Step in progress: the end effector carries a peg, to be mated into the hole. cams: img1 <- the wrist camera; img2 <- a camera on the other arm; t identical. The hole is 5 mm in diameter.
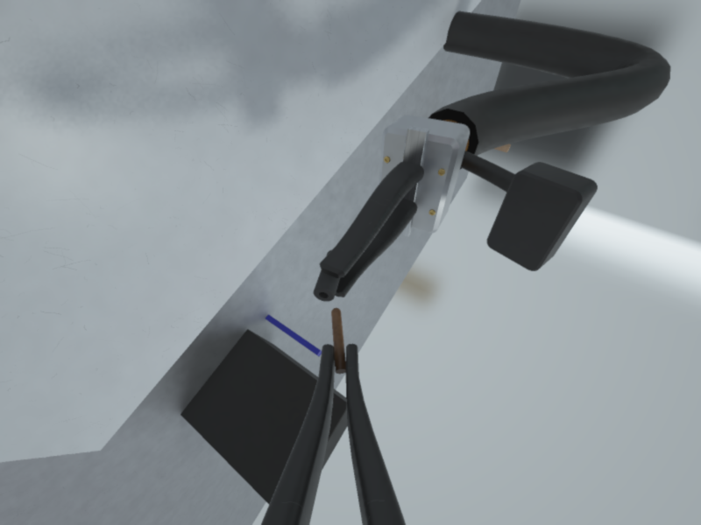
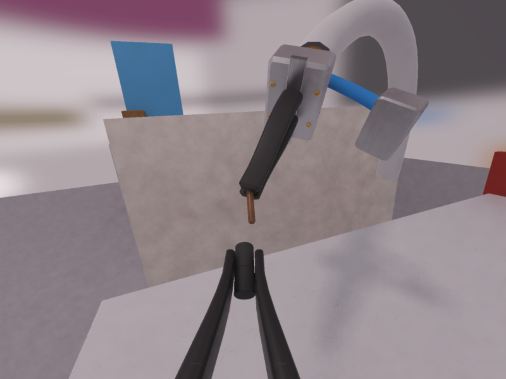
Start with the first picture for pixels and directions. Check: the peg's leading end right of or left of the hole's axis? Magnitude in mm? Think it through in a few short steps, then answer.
Tip at x=335, y=308, hole at x=323, y=295
Gap along the axis ≈ 10.2 mm
Pushed straight in, it lands at x=340, y=291
Its miss has a component of 15.1 px right
Scale that way ≈ 2.01 px/mm
Offset = 15.1 / 2.01 = 7.5 mm
Answer: 7.5 mm right
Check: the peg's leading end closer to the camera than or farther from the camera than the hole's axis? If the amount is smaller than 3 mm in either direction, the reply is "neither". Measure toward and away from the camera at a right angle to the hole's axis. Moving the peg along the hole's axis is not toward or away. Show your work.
The first picture: tip at x=335, y=308, hole at x=323, y=295
The second picture: tip at x=252, y=224, hole at x=244, y=246
Let g be the gap along the axis, d the offset away from the first picture's camera, and s the offset to the right in the first picture
s ≈ 7.5 mm
In the first picture it looks 4.1 mm out along the axis: 0.81 g + 0.58 d - 0.02 s = 4.1
In the second picture it looks 4.8 mm across the axis (right is positive): -0.97 d - 0.25 s = 4.8
Solving: g = 10.2 mm, d = -6.9 mm
Answer: Closer
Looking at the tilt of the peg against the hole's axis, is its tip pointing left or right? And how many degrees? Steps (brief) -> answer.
Tip at x=335, y=308
20 mm back along its center line: x=339, y=348
If it were straight, that would be at x=325, y=347
The difference has a component of 13.9 px right
At about 2.39 px/mm, that's 13.9 / 2.39 = 5.8 mm
Its rear end leans asin(5.8 / 20) = 17° that way, so its tip points left
Answer: 17 degrees left
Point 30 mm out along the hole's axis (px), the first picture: x=306, y=349
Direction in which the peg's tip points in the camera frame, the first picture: [-0.10, -0.74, 0.67]
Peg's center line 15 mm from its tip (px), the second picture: x=250, y=202
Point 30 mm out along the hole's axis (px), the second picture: x=244, y=210
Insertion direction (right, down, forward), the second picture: [0.04, 0.65, -0.76]
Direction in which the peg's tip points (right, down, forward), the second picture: [0.07, 0.84, -0.53]
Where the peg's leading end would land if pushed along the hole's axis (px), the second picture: x=252, y=237
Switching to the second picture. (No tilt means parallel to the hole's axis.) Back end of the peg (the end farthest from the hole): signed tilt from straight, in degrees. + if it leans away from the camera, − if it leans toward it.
-17°
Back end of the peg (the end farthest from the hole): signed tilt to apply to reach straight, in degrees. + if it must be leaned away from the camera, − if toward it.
17°
